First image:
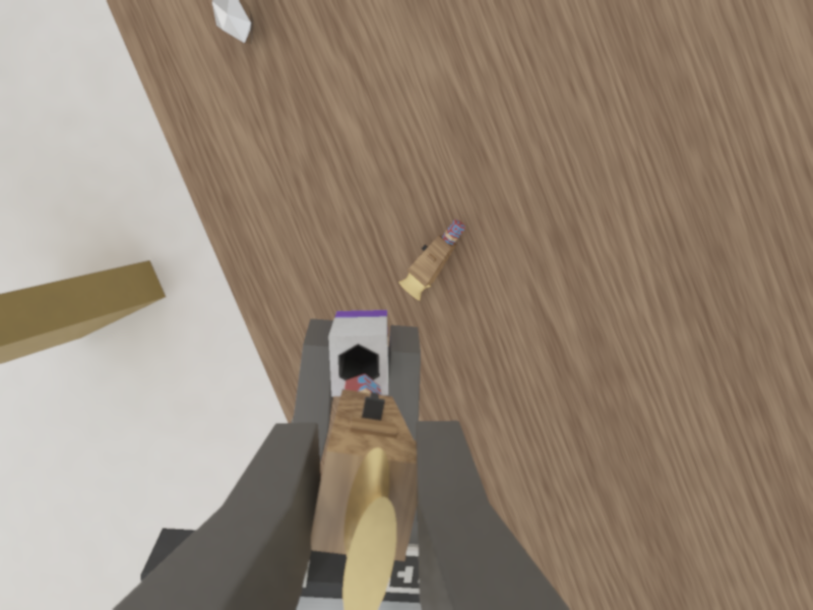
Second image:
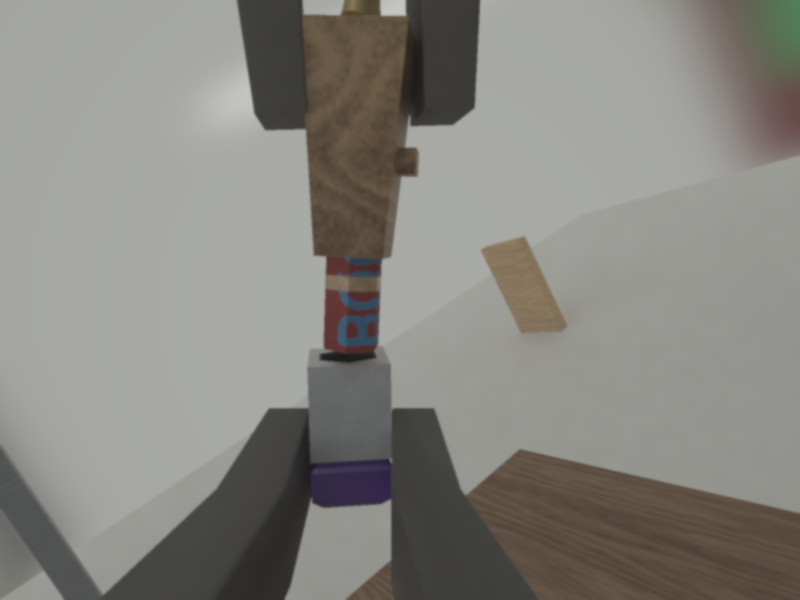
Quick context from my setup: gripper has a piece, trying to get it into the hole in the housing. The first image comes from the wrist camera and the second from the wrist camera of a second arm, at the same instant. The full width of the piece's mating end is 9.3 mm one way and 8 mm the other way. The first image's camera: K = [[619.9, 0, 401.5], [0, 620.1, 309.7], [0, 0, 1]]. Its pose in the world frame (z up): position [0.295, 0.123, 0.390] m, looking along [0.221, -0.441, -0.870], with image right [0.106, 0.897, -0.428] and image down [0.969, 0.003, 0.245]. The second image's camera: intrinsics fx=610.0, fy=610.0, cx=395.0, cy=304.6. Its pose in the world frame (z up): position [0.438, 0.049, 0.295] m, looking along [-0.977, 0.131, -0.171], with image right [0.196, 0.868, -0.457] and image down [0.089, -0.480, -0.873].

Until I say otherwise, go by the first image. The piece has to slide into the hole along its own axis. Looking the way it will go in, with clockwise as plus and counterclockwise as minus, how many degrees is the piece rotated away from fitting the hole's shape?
+12°
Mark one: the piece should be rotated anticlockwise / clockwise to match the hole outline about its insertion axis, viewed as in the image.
anticlockwise
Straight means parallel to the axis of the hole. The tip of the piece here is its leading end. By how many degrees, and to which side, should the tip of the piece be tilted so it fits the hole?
3° to the right
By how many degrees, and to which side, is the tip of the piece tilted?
3° to the left
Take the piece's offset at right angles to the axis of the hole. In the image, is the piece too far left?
No
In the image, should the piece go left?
Yes
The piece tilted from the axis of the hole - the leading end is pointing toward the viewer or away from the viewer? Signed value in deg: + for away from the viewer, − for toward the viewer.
1
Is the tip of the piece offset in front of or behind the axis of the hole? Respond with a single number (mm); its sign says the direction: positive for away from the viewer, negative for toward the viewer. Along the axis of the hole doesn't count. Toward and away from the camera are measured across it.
5.4
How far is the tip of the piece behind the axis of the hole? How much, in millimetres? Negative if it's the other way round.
5.4
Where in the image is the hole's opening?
(358, 366)
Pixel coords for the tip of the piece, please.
(361, 392)
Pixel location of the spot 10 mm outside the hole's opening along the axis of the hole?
(356, 382)
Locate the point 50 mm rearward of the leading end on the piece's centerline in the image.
(367, 516)
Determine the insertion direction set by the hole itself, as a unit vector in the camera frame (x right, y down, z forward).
[-0.02, -0.25, 0.97]
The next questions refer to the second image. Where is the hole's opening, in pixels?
(347, 355)
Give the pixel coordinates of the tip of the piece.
(351, 348)
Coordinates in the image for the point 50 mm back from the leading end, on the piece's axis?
(363, 18)
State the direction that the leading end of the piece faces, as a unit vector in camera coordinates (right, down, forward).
[-0.04, 0.99, 0.11]
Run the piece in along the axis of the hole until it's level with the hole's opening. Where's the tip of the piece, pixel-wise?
(351, 362)
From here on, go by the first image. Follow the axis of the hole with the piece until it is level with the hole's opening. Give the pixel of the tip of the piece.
(361, 388)
